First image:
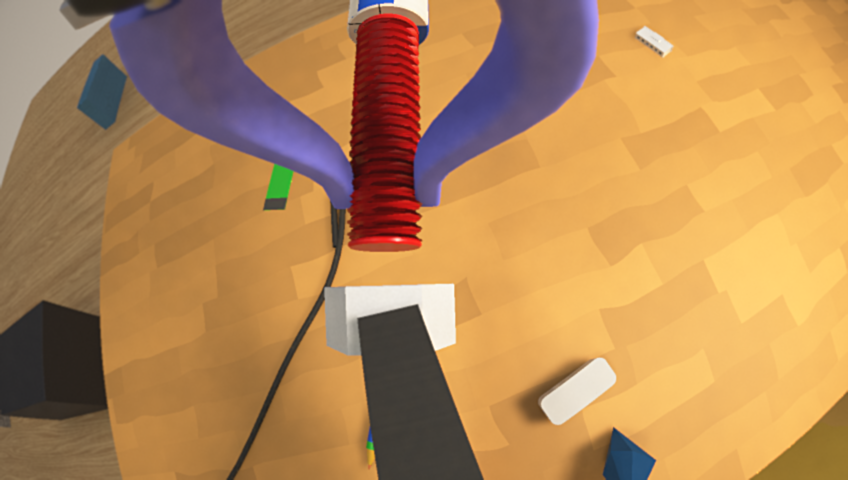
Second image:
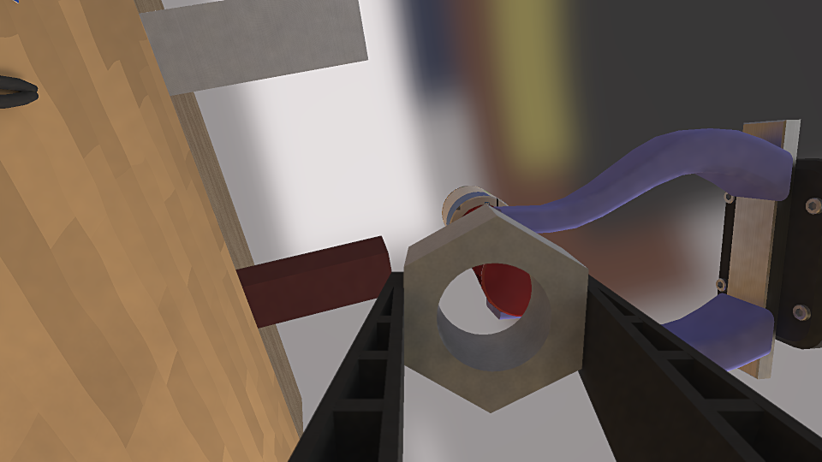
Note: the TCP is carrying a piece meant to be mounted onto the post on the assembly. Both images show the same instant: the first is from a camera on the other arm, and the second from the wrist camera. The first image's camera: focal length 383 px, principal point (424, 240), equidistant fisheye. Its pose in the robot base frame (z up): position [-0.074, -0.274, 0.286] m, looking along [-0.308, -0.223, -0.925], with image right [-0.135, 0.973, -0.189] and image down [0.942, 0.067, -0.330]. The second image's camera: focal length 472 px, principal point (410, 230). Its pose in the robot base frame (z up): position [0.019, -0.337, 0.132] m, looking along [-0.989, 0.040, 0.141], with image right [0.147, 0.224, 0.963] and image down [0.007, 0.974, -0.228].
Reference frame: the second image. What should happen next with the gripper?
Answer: Move the piece 1.25 cm to the right. Then push it straight on.
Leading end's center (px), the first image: (388, 285)
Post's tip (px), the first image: (384, 248)
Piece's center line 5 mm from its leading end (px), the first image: (388, 300)
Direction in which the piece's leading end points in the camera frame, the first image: [-0.03, -0.99, 0.12]
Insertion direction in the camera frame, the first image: [-0.02, -0.99, 0.15]
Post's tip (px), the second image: (523, 278)
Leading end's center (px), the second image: (483, 289)
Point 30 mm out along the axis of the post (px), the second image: (553, 314)
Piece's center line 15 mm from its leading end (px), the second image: (490, 309)
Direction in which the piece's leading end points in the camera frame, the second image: [0.04, -0.18, 0.98]
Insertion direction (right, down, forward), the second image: [0.02, -0.16, 0.99]
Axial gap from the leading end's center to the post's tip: 1.13 cm
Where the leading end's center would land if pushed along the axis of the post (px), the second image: (478, 278)
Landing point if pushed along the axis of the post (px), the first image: (388, 252)
